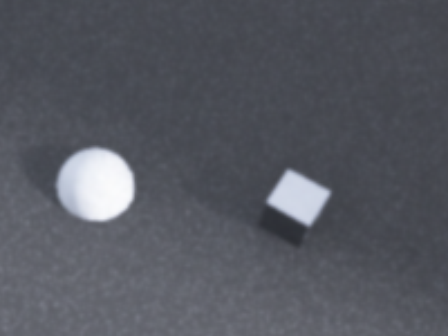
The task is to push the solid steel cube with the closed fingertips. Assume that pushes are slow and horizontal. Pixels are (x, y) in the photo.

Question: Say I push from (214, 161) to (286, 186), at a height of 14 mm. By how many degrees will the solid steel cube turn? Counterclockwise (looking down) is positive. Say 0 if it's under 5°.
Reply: -14

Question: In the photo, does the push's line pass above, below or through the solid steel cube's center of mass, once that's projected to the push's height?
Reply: Above it

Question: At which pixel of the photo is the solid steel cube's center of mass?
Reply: (293, 209)

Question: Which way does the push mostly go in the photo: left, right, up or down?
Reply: right
